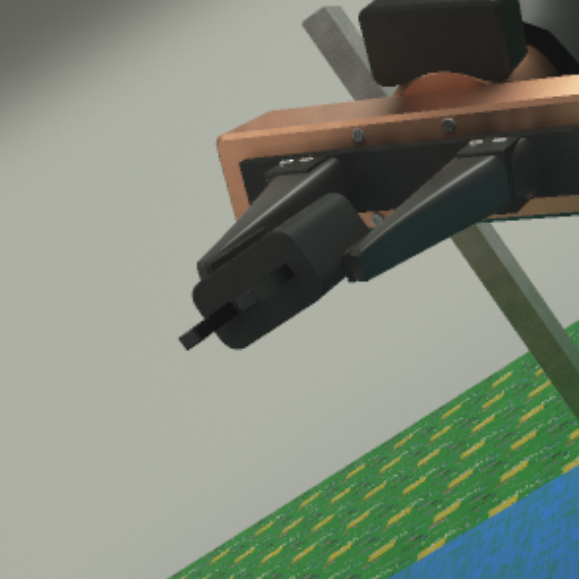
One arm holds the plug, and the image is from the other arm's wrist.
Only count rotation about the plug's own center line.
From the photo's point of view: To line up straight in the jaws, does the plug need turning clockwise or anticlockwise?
Clockwise
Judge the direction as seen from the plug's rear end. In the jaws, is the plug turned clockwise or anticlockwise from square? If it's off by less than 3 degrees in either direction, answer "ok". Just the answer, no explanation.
Clockwise
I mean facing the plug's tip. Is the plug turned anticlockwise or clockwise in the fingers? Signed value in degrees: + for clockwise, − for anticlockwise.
-26
